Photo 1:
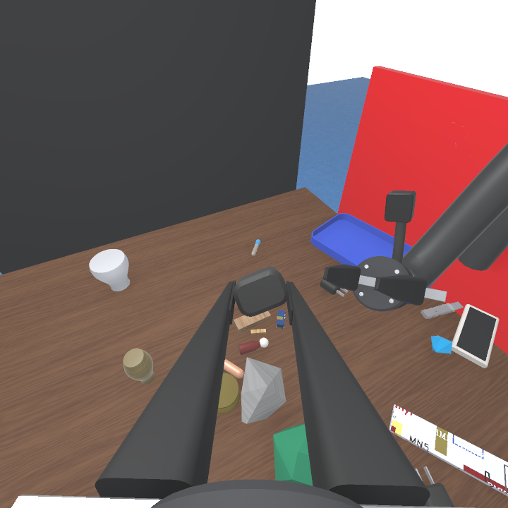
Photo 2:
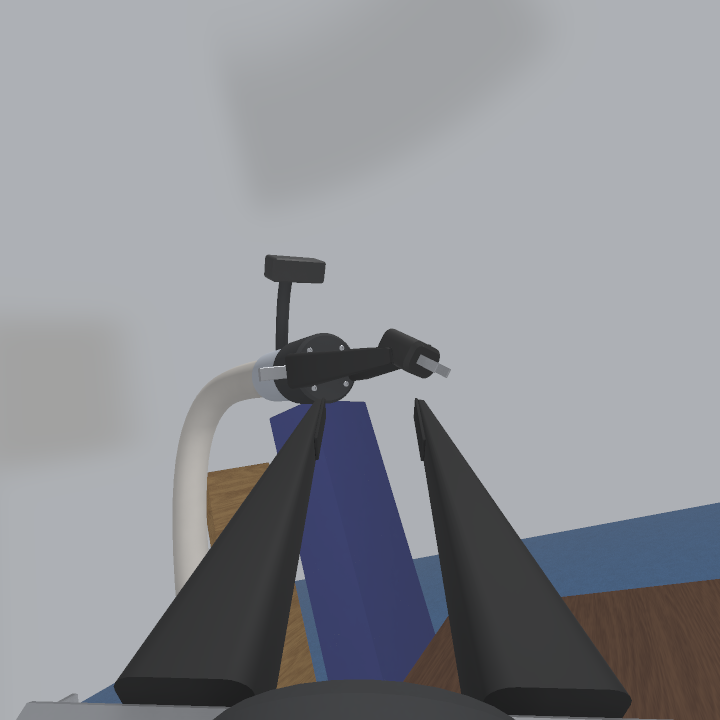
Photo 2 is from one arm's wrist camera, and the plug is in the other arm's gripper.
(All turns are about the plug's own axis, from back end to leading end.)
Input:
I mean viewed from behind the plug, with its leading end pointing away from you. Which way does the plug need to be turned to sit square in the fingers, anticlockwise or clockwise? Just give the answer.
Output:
Clockwise
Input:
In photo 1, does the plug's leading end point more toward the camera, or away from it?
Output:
Away
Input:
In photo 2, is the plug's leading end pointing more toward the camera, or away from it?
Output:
Toward
